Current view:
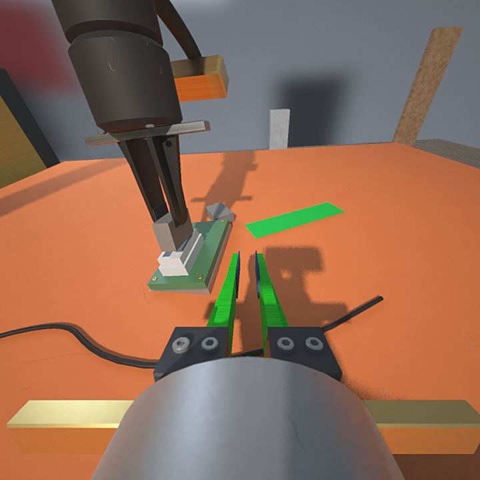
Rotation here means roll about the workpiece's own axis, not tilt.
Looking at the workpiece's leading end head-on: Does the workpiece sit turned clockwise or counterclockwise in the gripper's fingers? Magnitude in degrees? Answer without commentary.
0.0°
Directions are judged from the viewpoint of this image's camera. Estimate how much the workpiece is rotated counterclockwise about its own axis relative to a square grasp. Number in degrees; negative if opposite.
0.0
